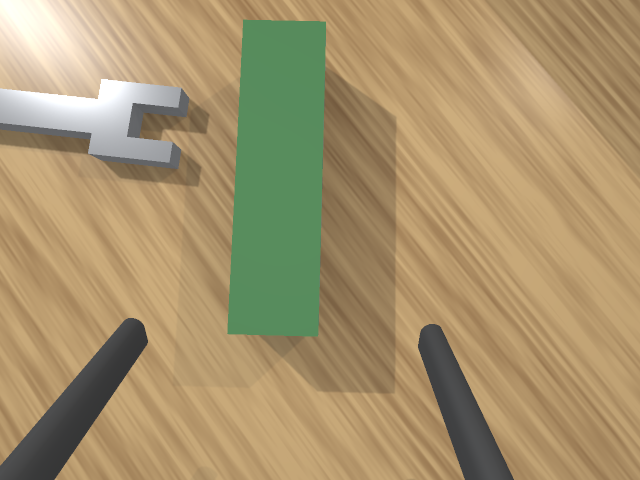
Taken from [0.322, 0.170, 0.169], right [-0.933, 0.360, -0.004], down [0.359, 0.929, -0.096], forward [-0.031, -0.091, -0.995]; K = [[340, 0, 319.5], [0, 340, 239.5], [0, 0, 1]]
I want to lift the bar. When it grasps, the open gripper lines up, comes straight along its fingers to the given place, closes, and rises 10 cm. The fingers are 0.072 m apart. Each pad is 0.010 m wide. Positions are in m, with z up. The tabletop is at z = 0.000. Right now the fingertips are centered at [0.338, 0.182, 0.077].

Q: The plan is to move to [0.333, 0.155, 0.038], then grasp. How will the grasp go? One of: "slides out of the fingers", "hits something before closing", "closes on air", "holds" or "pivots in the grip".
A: closes on air

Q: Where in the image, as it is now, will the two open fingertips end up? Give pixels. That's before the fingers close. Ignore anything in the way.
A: [187, 244] and [374, 247]

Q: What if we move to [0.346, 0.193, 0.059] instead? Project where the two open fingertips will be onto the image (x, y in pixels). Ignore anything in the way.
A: [163, 365] and [392, 370]
